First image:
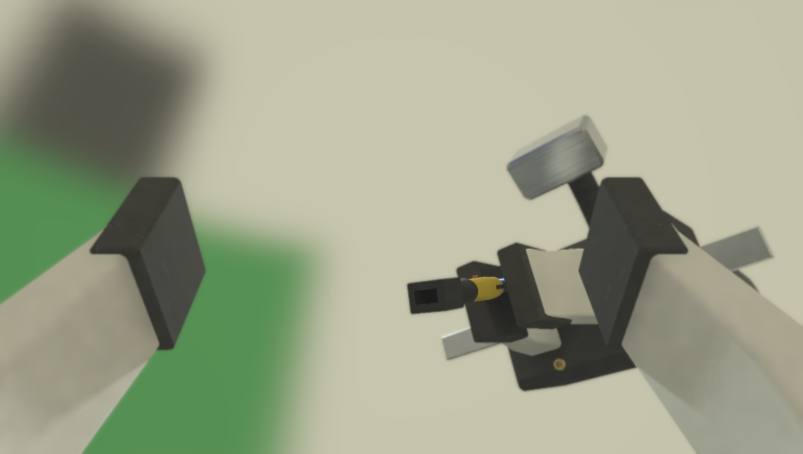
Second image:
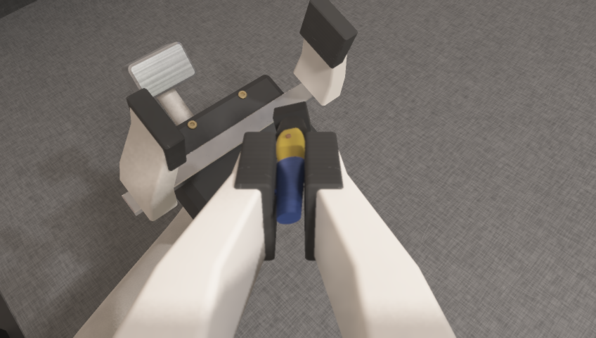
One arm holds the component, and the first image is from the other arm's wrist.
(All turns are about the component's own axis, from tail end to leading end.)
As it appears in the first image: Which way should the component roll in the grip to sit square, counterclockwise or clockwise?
Counterclockwise

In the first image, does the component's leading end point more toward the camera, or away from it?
Toward

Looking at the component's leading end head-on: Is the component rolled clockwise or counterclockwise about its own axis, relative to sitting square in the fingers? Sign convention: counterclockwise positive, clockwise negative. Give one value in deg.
-13.1
